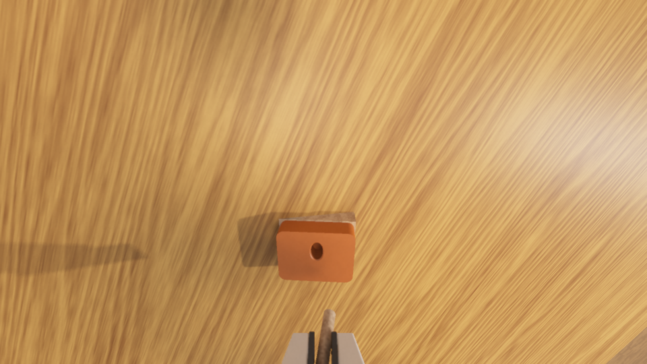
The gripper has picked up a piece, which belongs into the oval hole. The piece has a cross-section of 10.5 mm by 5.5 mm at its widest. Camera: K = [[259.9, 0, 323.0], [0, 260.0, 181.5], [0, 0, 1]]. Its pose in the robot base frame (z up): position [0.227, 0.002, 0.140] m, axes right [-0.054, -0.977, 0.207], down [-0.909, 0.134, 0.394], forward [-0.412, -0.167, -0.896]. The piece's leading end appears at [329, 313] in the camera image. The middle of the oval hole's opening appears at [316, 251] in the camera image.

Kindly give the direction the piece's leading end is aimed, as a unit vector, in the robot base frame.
[0.28, -0.38, -0.88]
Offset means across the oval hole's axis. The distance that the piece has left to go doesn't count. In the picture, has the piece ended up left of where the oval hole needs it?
No
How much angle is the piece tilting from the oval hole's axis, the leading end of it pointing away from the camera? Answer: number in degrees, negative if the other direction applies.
-18
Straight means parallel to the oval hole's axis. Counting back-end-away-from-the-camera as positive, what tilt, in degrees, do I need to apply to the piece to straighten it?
-18 degrees
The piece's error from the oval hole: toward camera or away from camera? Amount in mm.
Away from camera, 10.1 mm.
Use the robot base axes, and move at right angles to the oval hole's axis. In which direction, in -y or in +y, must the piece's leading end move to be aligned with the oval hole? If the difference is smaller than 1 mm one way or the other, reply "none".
+y
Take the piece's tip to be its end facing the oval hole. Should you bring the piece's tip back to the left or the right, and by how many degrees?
The left, 7°
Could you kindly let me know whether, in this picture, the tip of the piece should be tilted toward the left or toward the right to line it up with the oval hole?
The tip should be tilted toward the left.
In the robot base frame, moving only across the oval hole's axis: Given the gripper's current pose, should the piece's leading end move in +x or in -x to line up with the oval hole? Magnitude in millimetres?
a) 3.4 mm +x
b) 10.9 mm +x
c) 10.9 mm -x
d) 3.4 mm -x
b
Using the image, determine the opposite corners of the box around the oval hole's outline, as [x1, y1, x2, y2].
[310, 243, 322, 260]
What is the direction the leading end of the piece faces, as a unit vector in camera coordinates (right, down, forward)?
[0.17, -0.65, 0.74]
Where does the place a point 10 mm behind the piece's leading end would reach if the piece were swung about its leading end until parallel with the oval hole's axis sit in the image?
[329, 333]
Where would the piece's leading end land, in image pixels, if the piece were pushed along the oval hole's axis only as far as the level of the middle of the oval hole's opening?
[330, 266]
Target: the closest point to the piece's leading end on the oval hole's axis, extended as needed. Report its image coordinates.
[312, 296]
